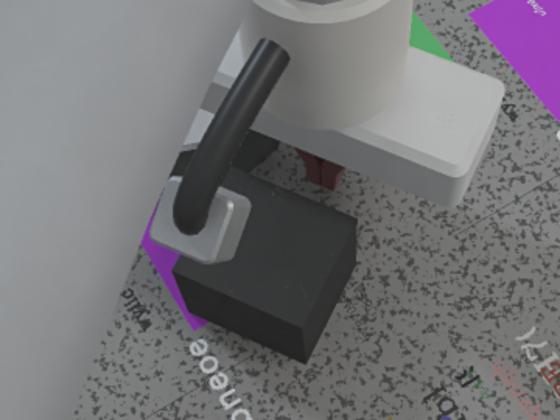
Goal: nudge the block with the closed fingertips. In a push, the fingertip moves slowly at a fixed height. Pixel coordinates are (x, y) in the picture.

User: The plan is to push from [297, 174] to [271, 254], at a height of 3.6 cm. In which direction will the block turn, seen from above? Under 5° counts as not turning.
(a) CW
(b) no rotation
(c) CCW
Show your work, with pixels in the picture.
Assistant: In the picture, it goes mostly down.
The center of mass is at [269, 267]. Projected to the push's height, it's at [268, 260].
The push's line passes through the center of mass.
Pushing down, through the center of mass, slides it with almost no turn.
Answer: b
